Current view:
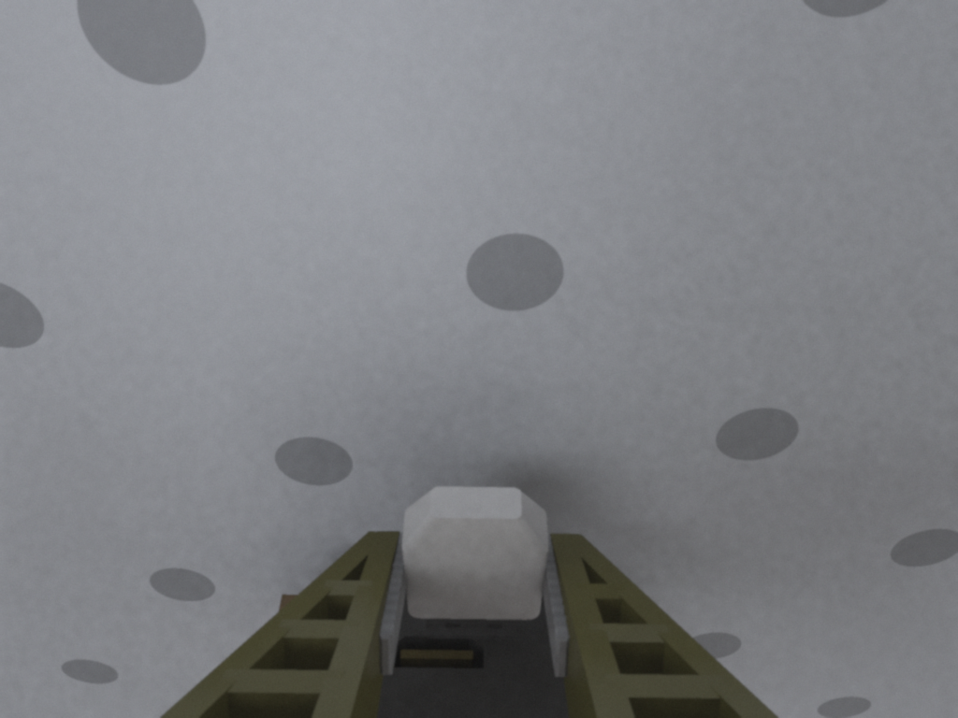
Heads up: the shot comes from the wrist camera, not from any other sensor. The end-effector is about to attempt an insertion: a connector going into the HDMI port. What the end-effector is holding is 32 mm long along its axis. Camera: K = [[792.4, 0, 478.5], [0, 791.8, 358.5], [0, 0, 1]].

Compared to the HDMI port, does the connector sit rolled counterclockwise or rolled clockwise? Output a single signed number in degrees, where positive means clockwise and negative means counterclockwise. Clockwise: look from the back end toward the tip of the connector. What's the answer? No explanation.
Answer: 0
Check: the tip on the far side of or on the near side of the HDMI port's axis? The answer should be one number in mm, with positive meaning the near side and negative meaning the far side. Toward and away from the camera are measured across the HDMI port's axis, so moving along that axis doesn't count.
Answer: -2
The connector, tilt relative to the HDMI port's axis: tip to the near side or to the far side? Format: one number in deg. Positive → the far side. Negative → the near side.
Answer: 0
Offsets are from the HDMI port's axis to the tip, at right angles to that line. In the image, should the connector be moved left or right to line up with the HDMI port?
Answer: Left
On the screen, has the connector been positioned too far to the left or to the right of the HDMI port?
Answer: It has been positioned too far to the right.
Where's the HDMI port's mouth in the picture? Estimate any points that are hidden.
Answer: [436, 651]
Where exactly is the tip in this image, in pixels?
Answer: [473, 625]
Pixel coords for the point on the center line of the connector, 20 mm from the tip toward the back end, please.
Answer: [474, 553]
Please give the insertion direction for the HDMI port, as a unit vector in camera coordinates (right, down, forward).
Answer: [-0.01, 0.72, 0.69]
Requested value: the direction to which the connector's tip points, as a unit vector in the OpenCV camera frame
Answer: [-0.01, 0.72, 0.69]
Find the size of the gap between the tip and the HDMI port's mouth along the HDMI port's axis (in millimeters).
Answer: 4
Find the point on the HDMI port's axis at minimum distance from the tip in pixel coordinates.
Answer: [436, 638]
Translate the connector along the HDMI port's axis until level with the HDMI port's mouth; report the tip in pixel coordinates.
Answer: [473, 639]
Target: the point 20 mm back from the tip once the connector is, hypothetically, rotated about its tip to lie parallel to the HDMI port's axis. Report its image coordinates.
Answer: [474, 553]
